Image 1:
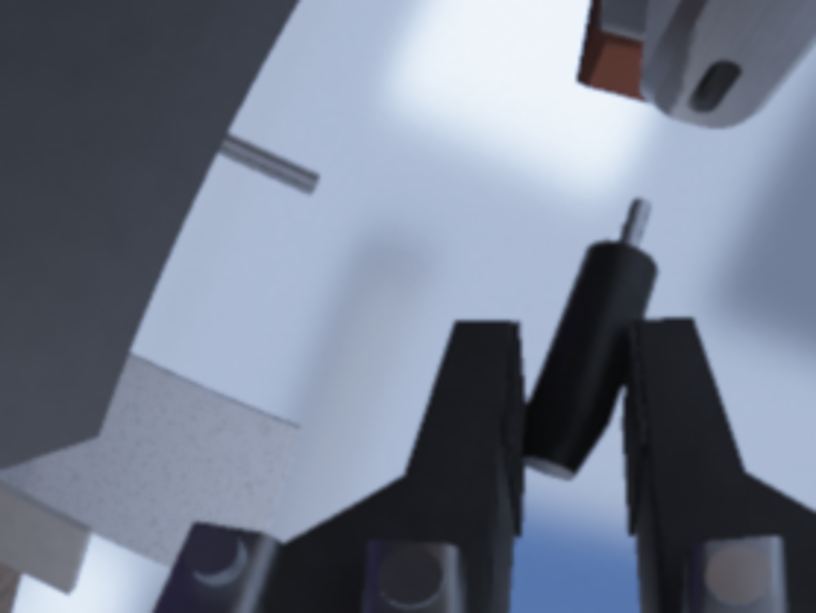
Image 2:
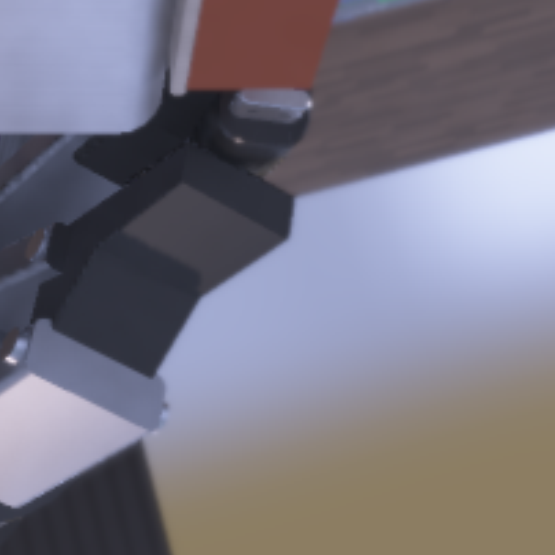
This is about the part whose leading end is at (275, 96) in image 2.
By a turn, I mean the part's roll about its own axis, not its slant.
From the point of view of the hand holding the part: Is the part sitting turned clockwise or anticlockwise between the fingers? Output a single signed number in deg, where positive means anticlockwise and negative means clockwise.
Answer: -9
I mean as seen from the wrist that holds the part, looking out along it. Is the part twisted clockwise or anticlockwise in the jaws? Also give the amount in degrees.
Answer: clockwise, 9°
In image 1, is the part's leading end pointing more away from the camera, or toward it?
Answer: away
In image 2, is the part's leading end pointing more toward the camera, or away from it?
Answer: toward
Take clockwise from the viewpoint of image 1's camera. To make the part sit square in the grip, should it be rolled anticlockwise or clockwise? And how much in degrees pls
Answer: anticlockwise, 9°
